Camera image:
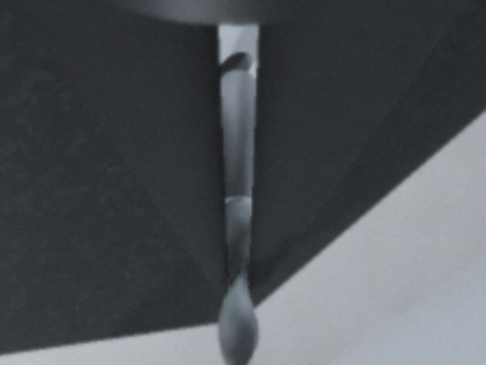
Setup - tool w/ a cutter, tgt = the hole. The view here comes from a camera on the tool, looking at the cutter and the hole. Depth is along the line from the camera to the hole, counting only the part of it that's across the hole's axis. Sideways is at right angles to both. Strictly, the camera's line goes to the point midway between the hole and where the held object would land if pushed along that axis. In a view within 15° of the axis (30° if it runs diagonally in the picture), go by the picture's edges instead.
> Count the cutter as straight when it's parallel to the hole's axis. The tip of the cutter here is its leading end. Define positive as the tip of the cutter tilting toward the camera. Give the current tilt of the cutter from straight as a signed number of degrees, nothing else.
-11
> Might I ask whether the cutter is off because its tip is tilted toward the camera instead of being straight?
No
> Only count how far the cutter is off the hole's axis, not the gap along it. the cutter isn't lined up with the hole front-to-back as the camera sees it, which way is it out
back, away from the camera
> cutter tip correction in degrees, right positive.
-24
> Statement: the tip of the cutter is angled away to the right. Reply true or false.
true
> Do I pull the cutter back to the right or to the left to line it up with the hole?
right
